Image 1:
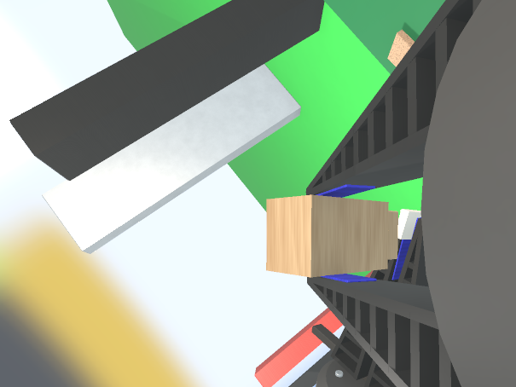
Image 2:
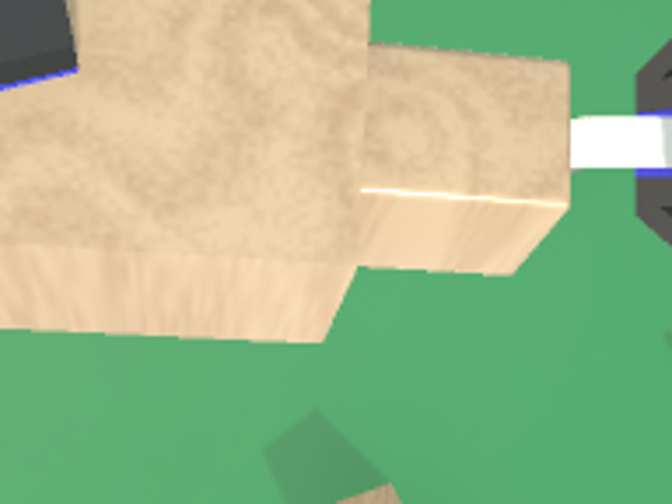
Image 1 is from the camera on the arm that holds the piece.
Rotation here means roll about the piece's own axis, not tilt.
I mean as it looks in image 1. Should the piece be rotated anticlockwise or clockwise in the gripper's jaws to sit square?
anticlockwise
